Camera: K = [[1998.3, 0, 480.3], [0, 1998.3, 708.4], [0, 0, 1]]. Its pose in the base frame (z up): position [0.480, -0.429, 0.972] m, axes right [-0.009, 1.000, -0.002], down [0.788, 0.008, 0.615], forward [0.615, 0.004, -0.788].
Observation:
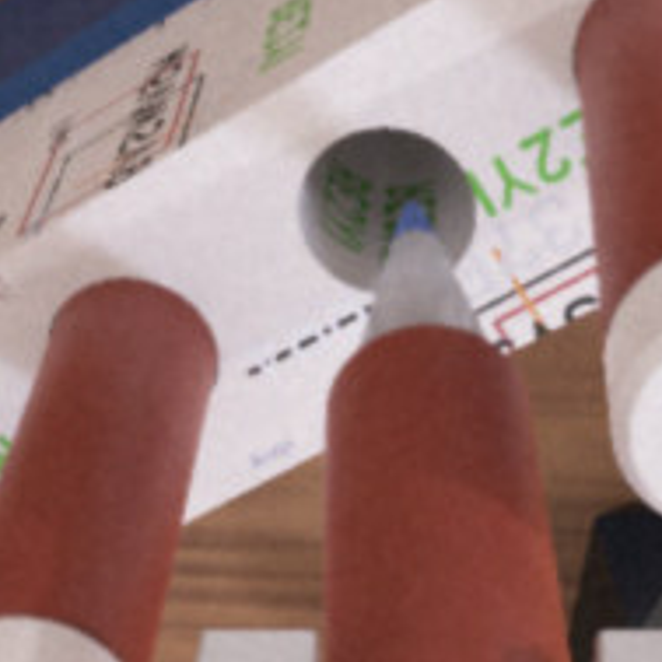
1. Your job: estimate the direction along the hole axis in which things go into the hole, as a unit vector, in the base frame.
[0.00, 0.00, -1.00]
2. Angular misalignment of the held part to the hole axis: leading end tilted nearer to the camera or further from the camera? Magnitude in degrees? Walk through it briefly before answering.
If it were straight, the held part would be seen about 24° from end-on
It's seen about 25° from end-on
Its rear end leans 25 - 24 = 1° further from the camera, so its leading end points nearer to the camera
Answer: nearer, 1°
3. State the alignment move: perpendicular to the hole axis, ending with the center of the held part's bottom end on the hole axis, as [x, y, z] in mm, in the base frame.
[0.5, -2.2, 0.0]
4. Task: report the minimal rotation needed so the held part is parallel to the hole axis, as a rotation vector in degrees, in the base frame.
[3, -1, 0]
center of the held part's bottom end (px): (412, 209)
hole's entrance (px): (387, 213)
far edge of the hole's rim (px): (380, 295)
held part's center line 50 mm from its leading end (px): (436, 533)
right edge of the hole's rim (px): (476, 222)
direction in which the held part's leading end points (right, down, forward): [-0.06, -0.63, 0.78]
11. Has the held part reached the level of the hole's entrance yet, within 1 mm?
yes
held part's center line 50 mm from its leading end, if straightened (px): (391, 524)
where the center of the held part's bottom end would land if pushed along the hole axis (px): (412, 208)
